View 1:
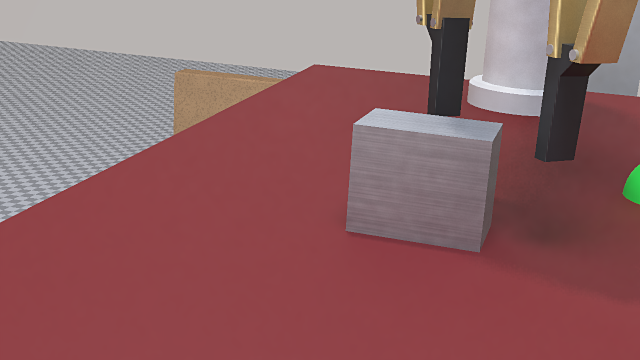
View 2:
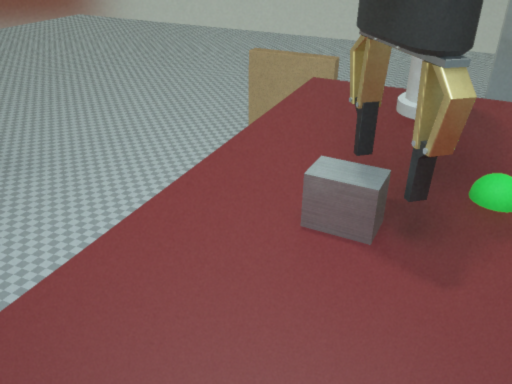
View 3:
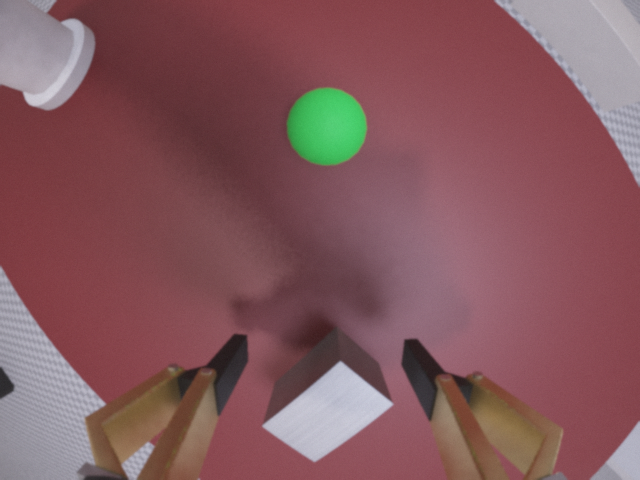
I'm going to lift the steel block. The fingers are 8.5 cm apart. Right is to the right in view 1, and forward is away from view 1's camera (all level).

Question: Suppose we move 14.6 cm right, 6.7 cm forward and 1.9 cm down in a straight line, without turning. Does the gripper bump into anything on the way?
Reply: No
